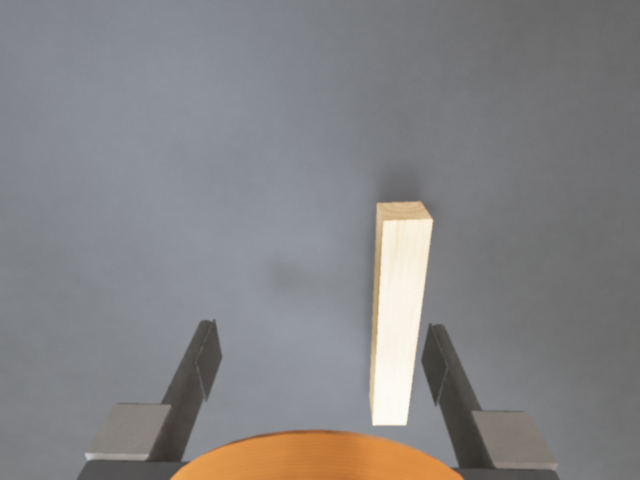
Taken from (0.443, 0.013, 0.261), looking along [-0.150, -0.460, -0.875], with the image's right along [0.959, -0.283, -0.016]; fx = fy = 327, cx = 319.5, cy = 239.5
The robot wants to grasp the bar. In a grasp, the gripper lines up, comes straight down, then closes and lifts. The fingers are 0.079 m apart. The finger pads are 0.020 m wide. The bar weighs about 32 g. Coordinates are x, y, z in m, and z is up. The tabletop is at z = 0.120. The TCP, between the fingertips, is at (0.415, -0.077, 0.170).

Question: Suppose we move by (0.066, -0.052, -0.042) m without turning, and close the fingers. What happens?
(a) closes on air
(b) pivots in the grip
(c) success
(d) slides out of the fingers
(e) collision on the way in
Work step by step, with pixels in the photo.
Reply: Open fingertips: (393, 324) and (540, 327)
Their height above the table: 0.008 m
Way in: a finger hits the bar at (394, 353).
Answer: e
